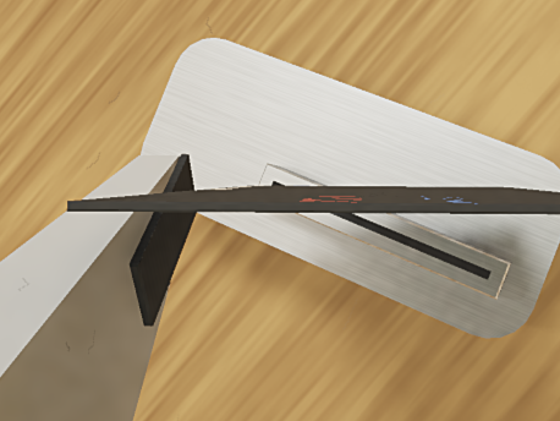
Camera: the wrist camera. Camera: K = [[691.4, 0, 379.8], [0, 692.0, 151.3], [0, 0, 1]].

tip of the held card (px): [379, 188]
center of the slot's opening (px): [376, 228]
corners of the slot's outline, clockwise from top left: [274, 180], [489, 270], [486, 279], [271, 188]

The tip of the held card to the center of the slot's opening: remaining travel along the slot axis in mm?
Can't tell exactly when looking along the axis: probably 10 to 27 mm. A look from the side would help.
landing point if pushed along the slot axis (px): [392, 191]

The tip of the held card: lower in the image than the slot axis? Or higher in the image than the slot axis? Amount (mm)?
higher, 8.2 mm

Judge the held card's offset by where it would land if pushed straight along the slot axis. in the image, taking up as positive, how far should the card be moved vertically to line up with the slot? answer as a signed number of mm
-8.2 mm

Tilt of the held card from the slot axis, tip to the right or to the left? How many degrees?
left, 12 degrees

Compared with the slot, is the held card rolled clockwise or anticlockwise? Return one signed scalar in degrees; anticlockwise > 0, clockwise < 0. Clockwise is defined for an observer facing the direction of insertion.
21

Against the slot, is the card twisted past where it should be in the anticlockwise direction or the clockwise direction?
anticlockwise

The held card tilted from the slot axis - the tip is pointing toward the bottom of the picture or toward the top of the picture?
up
